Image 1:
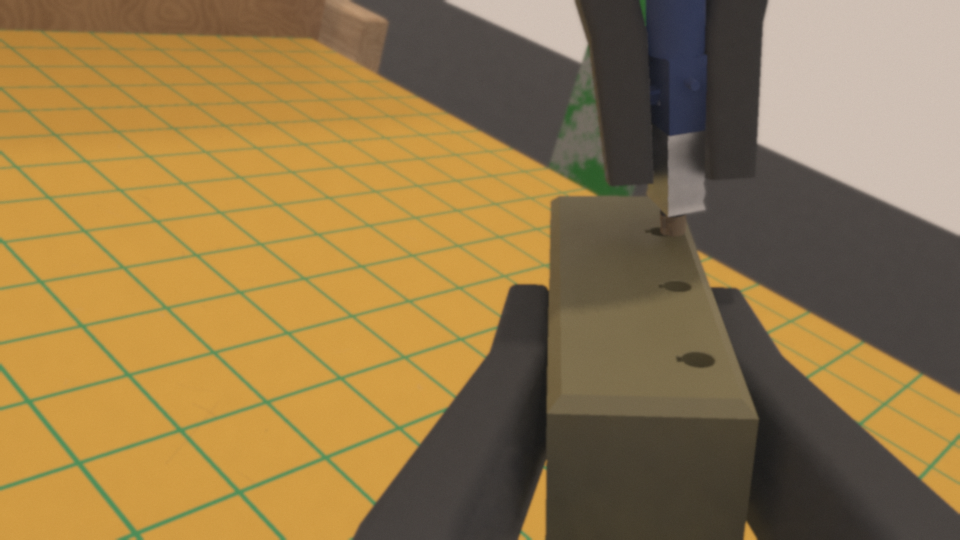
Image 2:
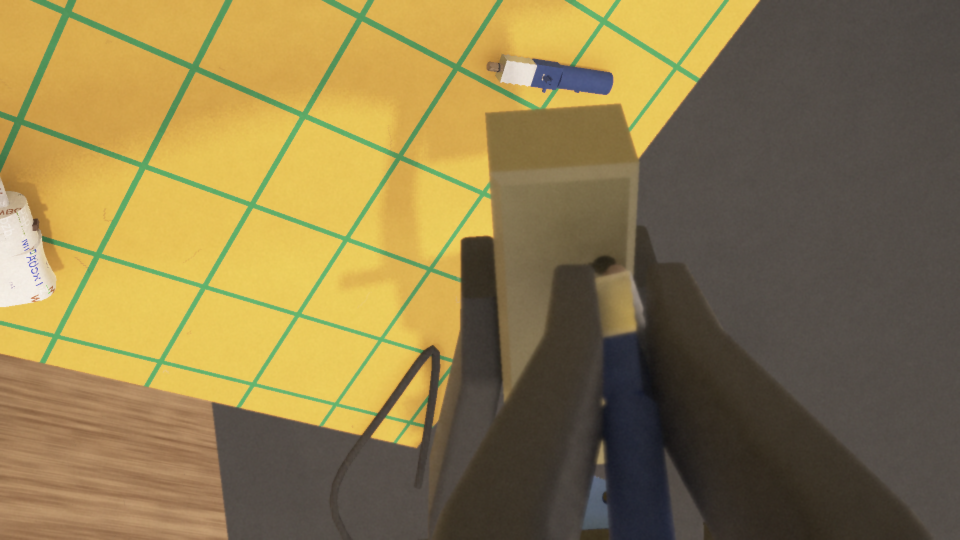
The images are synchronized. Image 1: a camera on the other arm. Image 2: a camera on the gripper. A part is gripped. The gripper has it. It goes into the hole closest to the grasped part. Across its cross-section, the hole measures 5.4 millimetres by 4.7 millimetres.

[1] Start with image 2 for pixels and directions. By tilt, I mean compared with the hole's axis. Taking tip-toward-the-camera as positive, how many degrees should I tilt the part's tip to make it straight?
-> -4 degrees

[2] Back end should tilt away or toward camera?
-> toward

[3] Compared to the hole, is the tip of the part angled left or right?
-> Right.

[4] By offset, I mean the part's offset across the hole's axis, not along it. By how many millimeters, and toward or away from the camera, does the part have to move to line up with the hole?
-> 1.8 mm toward the camera.

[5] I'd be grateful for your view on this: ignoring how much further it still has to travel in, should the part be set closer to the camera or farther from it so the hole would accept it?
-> closer

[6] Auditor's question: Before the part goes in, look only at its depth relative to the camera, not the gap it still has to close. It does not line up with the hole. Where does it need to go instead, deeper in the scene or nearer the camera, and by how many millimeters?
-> Nearer the camera, 1.8 mm

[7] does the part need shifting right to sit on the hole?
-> no

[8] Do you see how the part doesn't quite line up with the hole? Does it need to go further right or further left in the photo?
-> It needs to go further left.

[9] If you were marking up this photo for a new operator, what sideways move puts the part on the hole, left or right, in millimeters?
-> Left, 2.0 mm

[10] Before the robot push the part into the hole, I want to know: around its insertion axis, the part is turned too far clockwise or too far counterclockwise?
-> Too far counterclockwise
